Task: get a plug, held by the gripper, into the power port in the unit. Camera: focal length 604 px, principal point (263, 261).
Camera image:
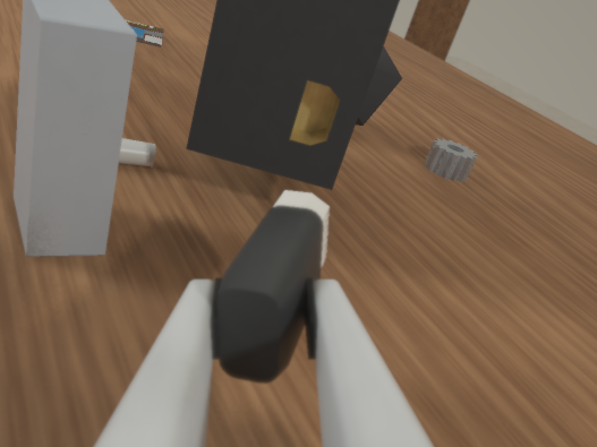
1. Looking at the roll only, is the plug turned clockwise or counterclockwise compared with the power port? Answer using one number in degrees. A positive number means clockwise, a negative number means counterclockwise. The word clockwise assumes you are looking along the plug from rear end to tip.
-15
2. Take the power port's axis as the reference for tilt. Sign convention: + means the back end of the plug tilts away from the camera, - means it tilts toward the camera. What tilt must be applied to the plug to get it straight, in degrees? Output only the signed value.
+3
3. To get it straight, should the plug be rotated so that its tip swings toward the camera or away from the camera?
Toward the camera
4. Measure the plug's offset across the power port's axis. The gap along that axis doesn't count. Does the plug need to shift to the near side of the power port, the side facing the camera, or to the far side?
near
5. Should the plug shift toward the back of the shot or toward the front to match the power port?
Toward the front
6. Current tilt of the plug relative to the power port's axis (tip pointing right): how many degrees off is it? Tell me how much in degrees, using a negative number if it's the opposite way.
11
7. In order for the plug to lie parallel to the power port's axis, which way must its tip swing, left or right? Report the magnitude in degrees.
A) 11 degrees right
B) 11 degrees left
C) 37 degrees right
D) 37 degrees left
B
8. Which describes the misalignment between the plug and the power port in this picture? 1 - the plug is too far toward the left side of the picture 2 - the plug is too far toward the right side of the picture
1
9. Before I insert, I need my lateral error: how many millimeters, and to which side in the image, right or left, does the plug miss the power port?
1.5 mm, left
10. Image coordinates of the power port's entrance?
(315, 115)
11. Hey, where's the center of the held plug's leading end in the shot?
(305, 228)
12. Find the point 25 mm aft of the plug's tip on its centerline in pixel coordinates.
(283, 271)
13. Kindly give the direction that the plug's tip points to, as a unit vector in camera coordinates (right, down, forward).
[0.28, -0.45, 0.85]
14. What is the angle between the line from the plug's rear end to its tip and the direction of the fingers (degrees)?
16
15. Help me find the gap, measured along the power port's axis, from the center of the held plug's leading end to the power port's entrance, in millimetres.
66.1
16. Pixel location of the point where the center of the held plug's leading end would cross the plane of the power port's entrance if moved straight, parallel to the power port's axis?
(310, 145)
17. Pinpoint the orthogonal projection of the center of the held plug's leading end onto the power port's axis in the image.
(313, 191)
